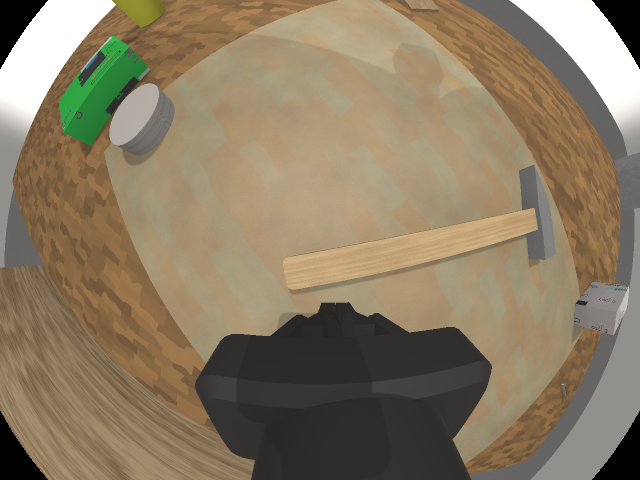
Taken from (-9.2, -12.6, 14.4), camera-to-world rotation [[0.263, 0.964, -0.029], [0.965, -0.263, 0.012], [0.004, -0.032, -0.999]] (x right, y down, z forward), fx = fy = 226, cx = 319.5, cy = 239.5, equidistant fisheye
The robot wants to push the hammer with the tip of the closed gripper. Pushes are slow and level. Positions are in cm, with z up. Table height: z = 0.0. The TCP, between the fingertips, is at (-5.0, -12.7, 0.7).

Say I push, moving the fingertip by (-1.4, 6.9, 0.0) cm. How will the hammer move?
It slides along with almost no turn.

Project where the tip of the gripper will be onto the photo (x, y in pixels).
(430, 259)

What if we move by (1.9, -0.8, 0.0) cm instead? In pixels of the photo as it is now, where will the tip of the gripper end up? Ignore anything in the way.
(330, 342)
